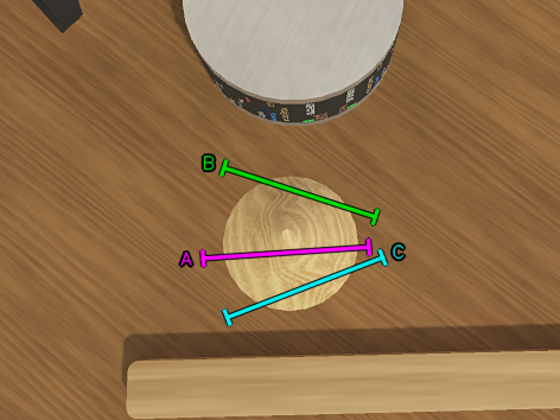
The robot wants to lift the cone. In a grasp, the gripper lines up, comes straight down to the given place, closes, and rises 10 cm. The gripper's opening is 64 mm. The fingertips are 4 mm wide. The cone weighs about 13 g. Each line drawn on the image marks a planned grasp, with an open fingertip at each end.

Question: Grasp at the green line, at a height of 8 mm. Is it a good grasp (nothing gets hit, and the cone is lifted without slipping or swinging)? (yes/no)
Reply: no
